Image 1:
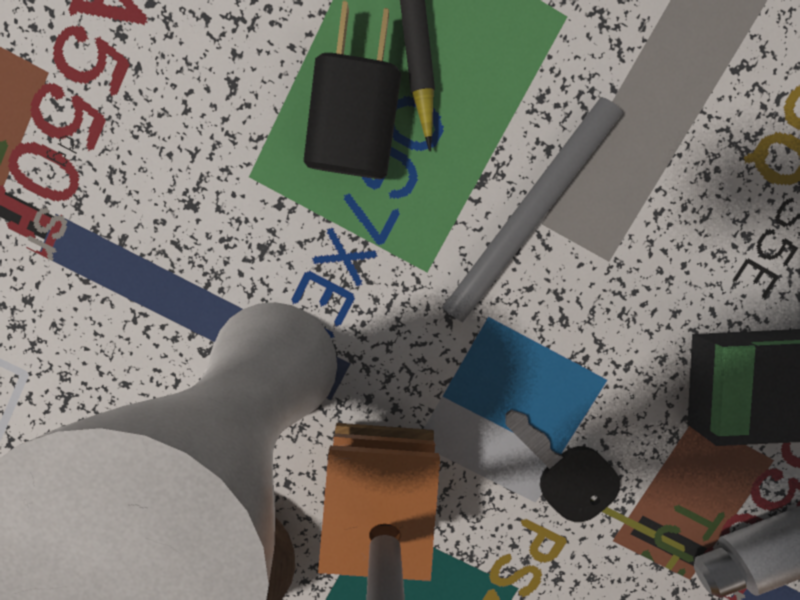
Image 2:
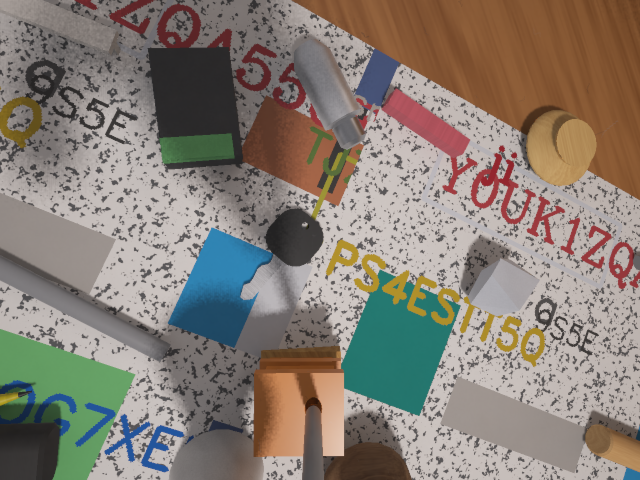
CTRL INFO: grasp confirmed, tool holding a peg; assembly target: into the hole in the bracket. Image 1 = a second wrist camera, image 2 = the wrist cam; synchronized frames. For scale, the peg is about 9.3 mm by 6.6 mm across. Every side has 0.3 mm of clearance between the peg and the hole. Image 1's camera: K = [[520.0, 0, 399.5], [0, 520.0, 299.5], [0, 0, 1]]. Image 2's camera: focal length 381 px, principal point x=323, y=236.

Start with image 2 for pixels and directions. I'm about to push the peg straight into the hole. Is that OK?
Yes. It's lined up and straight, so guide it straight in.
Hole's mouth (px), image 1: x=385, y=535
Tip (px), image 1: x=385, y=546
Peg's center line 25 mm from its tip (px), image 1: x=385, y=591
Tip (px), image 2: x=313, y=417
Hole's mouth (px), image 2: x=313, y=409
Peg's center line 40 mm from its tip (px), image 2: x=313, y=476
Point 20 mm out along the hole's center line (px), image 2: x=313, y=432
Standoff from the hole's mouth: 7.6 mm
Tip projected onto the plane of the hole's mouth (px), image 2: x=313, y=409
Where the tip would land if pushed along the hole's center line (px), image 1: x=385, y=535
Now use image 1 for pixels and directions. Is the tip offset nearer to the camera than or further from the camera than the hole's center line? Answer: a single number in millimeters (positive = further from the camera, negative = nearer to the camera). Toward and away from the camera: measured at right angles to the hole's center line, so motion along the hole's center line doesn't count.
-0.1
